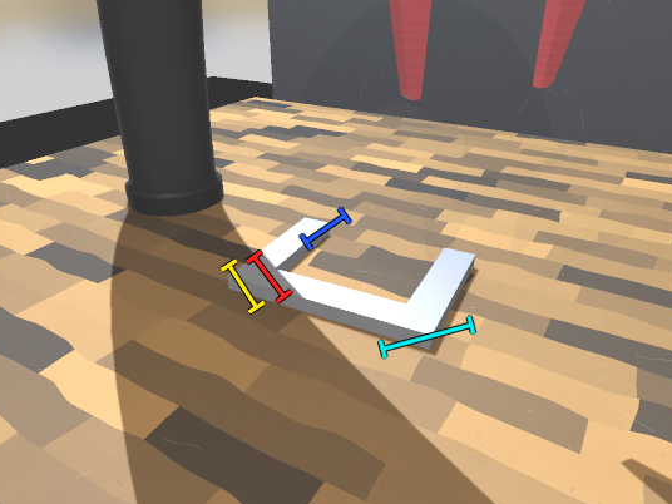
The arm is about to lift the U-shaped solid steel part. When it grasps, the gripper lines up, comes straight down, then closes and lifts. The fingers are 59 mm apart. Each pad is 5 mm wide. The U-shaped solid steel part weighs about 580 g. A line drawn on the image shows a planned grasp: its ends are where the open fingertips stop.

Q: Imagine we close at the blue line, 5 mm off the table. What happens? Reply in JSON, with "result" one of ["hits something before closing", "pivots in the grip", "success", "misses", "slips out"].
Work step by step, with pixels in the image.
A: Open fingertips: [306, 242] and [344, 215]
Way in: a finger hits the U-shaped solid steel part at [308, 236].
Answer: {"result": "hits something before closing"}
